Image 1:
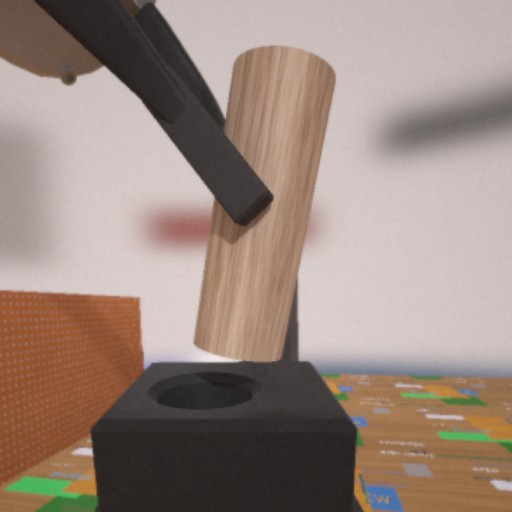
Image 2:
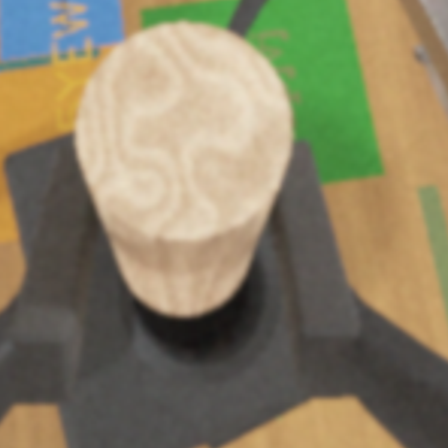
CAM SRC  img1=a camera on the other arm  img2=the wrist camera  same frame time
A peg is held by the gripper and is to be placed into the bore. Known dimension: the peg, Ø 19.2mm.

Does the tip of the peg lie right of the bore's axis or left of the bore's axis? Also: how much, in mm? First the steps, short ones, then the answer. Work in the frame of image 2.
Tip at [184, 238], bore at [201, 287]
Gap along the axis ≈ 8.6 mm
Pushed straight in, it lands at [180, 238]
Its miss has a component of 20.5 px left
Scale that way ≈ 6.57 px/mm
Offset = 20.5 / 6.57 = 3.1 mm
Final answer: 3.1 mm left
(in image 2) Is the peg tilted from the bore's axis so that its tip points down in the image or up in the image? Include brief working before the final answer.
Tip at [184, 238]
50 mm back along its center line: [184, 132]
If it were straight, that would be at [219, 232]
The difference has a component of 100.5 px up in the image
At about 12.01 px/mm, that's 100.5 / 12.01 = 8.4 mm
Its tail end leans asin(8.4 / 50) = 10° that way, so its tip points down in the image
Final answer: Down
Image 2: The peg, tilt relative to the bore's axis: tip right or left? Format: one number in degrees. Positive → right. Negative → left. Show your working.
Tip at [184, 238]
50 mm back along its center line: [184, 132]
If it were straight, that would be at [219, 232]
The difference has a component of 34.0 px left
At about 11.12 px/mm, that's 34.0 / 11.12 = 3.1 mm
Its tail end leans asin(3.1 / 50) = 4° that way, so its tip points right
Final answer: +4
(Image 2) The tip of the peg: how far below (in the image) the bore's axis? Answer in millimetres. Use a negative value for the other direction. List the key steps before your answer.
Tip at [184, 238], bore at [201, 287]
Gap along the axis ≈ 8.6 mm
Pushed straight in, it lands at [180, 238]
Its miss has a component of 48.8 px up in the image
Scale that way ≈ 7.39 px/mm
Offset = 48.8 / 7.39 = 6.6 mm
Final answer: -6.6
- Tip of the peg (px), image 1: [237, 348]
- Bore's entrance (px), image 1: [204, 388]
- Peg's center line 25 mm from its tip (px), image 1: [257, 229]
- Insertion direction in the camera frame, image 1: [0.02, 0.98, 0.20]
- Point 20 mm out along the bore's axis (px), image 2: [213, 294]
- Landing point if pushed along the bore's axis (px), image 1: [238, 386]
